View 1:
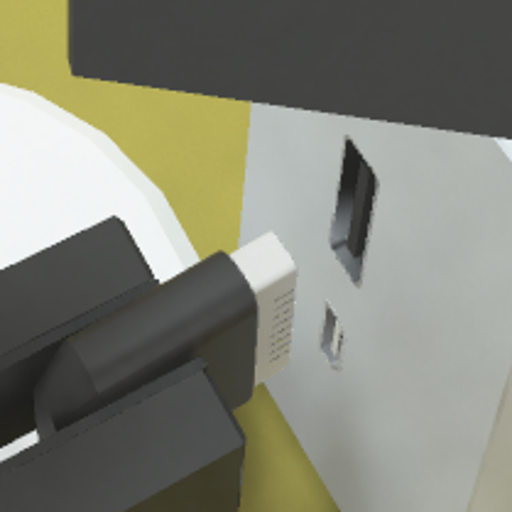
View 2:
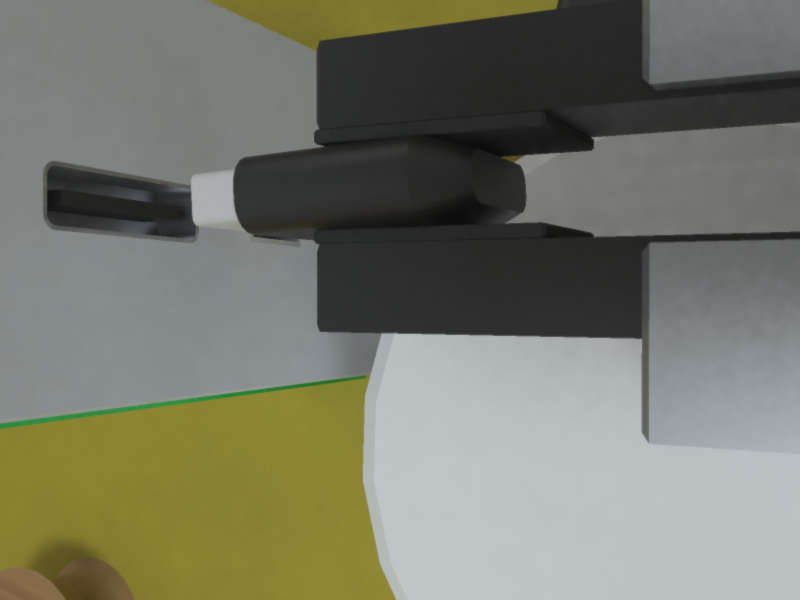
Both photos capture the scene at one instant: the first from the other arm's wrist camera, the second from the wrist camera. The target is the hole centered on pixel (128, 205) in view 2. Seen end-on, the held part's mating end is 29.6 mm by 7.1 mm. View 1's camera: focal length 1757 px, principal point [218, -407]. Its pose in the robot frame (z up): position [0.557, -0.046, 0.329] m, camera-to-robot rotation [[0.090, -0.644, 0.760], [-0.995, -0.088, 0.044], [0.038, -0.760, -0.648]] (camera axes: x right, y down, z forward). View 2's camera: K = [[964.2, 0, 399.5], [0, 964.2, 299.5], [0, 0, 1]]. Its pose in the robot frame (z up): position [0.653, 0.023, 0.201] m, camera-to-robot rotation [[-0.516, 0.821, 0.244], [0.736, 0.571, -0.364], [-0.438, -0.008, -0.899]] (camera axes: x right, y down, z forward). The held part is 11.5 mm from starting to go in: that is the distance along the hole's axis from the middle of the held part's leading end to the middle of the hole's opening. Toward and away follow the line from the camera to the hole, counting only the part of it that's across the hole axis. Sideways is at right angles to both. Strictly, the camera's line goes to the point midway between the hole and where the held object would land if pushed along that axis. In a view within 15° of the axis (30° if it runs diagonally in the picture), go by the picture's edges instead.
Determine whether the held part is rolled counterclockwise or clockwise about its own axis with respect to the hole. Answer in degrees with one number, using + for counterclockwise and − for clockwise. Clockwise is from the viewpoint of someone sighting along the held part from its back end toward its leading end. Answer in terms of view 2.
+1
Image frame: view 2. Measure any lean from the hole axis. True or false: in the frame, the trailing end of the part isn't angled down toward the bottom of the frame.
True
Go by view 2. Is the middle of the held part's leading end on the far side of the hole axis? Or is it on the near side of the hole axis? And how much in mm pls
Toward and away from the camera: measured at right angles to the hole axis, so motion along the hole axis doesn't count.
far side, 13.6 mm
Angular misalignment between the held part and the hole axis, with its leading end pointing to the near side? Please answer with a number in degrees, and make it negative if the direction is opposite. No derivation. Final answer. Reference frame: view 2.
+1
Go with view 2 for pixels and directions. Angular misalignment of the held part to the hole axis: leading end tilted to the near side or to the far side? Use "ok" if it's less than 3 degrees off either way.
ok
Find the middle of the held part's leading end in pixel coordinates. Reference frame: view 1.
[280, 299]
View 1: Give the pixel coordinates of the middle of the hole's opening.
[352, 213]
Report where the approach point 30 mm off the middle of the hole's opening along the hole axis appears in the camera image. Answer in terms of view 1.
[172, 309]
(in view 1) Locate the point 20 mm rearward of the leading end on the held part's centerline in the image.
[164, 369]
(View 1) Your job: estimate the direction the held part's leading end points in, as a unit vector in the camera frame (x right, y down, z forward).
[0.84, -0.33, 0.42]
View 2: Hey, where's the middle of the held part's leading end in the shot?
[252, 208]
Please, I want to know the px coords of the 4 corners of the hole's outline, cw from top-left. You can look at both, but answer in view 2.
[46, 164], [196, 190], [196, 239], [46, 224]
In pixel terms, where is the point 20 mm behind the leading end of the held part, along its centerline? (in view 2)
[372, 195]
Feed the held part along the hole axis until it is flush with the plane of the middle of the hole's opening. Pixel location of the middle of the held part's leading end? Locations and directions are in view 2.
[190, 212]
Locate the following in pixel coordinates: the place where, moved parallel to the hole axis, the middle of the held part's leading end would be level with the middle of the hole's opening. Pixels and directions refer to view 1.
[346, 263]
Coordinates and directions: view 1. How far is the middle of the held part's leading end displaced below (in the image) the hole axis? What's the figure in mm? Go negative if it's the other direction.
+5.7
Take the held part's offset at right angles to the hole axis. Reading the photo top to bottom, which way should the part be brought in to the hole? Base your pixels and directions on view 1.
Toward the top
